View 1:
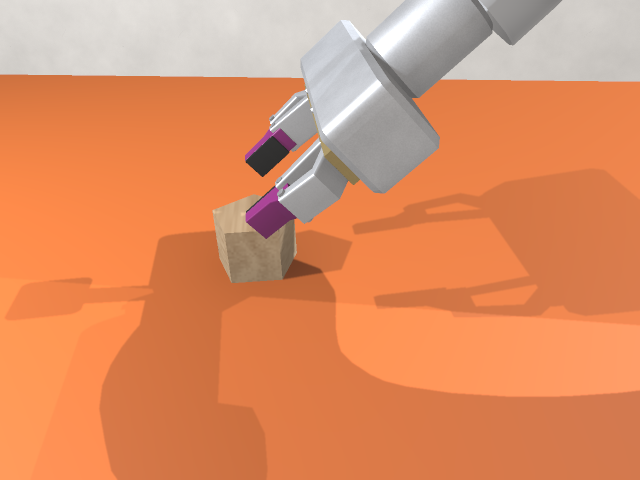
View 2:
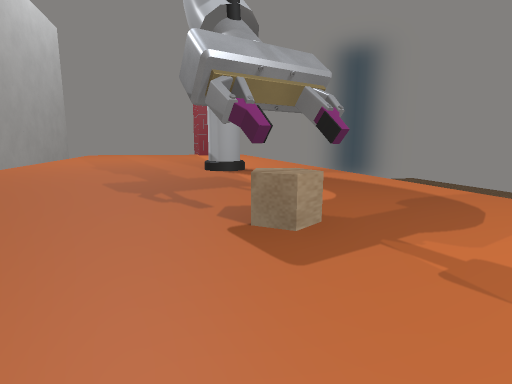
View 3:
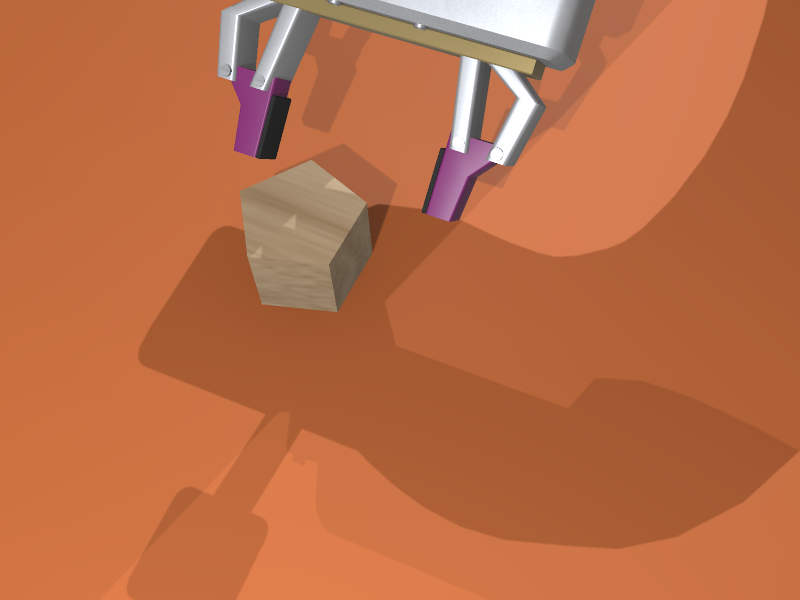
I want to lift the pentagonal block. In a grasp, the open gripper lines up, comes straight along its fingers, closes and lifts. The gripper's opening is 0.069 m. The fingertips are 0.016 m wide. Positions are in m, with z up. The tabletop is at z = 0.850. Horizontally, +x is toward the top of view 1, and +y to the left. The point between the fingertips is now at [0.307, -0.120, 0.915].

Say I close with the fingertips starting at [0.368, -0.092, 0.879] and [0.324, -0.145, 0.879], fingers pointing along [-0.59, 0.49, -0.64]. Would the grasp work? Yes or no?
Yes
